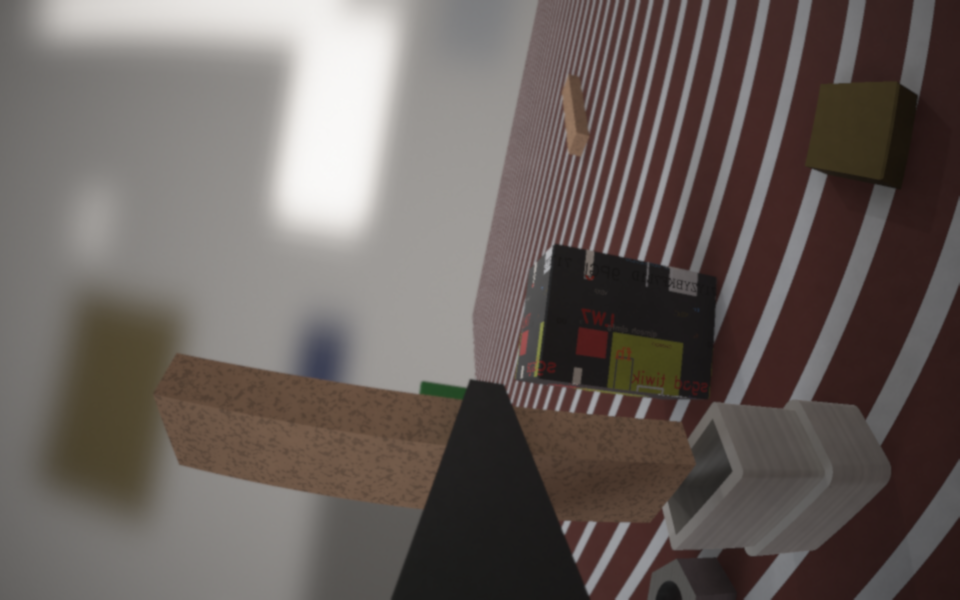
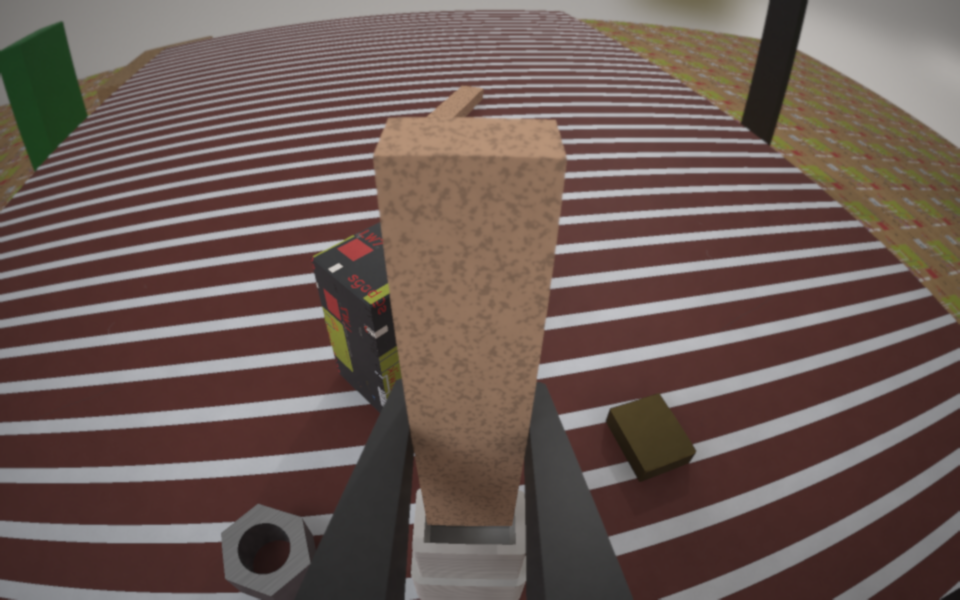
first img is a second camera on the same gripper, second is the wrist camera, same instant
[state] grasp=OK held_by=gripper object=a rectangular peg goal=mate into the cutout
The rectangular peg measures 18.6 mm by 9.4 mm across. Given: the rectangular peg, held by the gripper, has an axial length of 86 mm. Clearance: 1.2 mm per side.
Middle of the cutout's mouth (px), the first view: [694, 479]
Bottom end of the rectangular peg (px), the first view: [665, 474]
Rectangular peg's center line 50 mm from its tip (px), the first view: [382, 449]
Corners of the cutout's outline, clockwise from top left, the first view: [712, 418], [732, 471], [675, 535], [663, 485]
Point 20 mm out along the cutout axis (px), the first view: [595, 474]
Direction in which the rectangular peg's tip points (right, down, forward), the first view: [0.98, 0.15, 0.11]
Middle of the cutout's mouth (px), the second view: [470, 521]
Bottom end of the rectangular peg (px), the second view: [470, 506]
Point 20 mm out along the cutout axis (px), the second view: [470, 481]
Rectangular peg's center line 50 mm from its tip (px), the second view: [469, 364]
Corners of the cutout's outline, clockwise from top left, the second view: [426, 497], [514, 499], [516, 544], [423, 542]
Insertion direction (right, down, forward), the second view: [-0.02, 0.74, 0.67]
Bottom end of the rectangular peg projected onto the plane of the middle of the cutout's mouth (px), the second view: [469, 517]
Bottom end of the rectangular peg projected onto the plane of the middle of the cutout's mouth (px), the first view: [693, 475]
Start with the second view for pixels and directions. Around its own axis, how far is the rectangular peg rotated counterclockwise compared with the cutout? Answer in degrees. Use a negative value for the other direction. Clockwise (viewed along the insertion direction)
0
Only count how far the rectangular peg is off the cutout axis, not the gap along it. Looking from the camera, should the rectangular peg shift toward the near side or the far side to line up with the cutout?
Near side
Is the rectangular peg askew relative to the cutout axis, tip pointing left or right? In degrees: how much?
0 deg
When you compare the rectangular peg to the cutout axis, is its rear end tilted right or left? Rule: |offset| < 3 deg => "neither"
neither
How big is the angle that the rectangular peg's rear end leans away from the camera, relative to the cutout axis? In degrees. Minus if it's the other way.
-1
